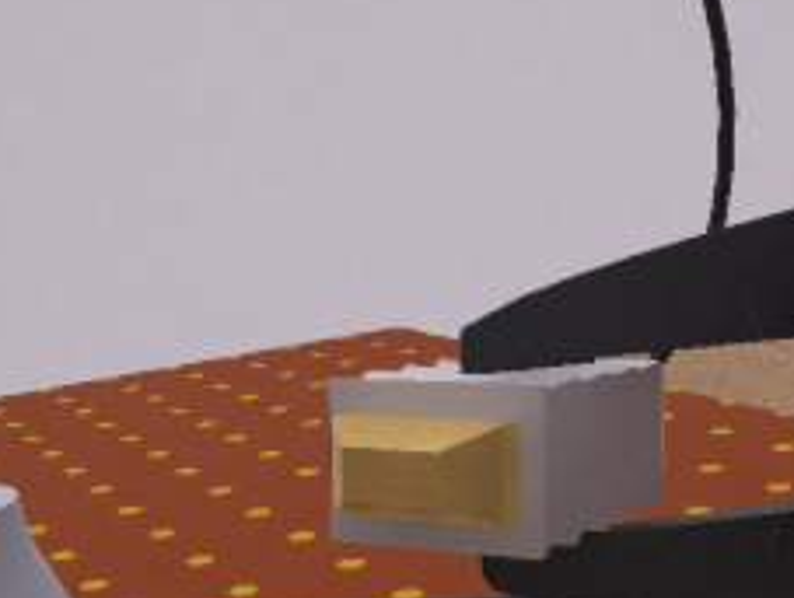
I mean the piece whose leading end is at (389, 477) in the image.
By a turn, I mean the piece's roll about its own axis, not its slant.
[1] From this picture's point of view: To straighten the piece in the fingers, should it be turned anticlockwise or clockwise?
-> anticlockwise
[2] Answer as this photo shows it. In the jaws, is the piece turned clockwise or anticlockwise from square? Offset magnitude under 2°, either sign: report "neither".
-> clockwise
